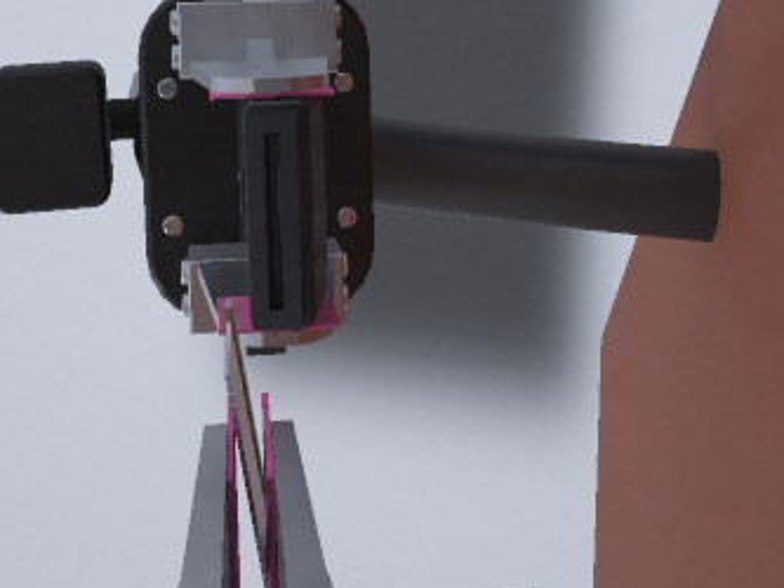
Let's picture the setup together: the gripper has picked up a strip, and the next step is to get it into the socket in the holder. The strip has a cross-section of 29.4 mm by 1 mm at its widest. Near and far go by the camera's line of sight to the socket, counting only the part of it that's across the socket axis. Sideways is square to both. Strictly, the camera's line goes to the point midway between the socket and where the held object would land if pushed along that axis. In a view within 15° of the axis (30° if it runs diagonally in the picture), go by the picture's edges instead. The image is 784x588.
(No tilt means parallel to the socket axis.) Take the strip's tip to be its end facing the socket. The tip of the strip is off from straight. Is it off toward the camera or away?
away
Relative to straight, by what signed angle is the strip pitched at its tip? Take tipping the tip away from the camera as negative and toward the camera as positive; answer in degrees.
-7°
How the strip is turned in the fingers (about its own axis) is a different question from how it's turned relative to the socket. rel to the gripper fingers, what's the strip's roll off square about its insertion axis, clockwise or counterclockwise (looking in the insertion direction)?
counterclockwise
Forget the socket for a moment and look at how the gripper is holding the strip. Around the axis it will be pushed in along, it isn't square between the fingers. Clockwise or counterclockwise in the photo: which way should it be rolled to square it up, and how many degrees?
clockwise, 8 degrees
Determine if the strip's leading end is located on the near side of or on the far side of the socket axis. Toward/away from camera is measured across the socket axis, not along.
Far side
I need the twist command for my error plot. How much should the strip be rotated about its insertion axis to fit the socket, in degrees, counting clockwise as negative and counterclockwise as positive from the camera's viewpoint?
-8°
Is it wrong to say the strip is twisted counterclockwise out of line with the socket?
No
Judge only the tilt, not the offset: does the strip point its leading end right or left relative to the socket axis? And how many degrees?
Left, 10°
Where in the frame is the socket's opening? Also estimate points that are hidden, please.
[273, 223]
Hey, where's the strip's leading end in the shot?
[246, 397]
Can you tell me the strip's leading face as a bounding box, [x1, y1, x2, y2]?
[225, 299, 267, 493]
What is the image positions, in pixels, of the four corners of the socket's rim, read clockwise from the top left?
[264, 133], [276, 133], [282, 311], [270, 311]
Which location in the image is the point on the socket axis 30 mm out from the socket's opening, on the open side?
[236, 276]
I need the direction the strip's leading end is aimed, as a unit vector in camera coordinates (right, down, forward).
[-0.07, -0.09, 0.99]
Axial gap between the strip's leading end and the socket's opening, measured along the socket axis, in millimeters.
27.5 mm
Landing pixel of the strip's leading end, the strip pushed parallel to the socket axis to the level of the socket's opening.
[278, 330]
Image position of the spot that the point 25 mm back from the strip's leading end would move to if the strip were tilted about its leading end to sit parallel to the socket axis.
[204, 485]
